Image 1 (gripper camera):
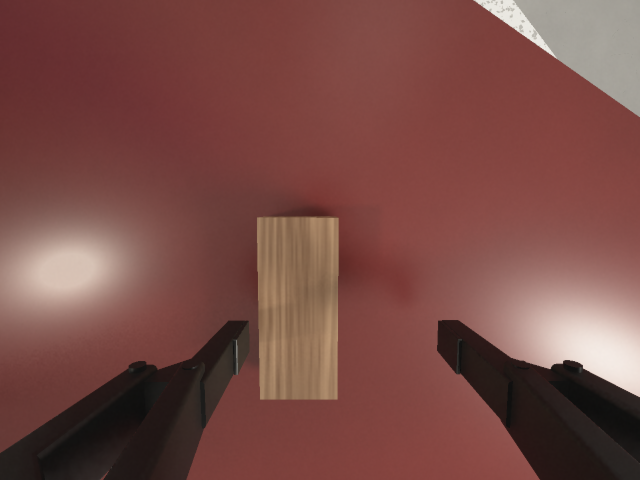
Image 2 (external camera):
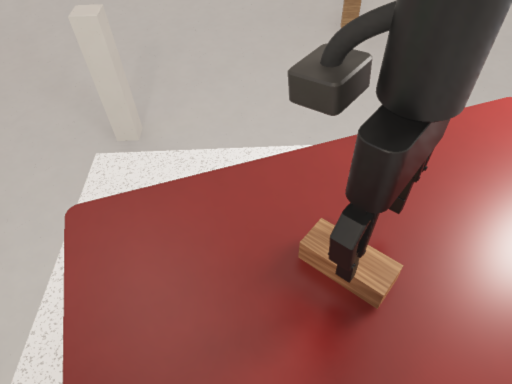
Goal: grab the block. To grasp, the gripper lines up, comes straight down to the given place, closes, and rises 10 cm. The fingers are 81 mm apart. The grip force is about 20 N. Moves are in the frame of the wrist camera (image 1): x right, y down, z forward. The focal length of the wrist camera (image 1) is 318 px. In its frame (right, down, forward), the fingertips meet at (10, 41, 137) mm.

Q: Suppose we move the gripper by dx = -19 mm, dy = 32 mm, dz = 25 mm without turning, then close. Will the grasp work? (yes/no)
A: yes
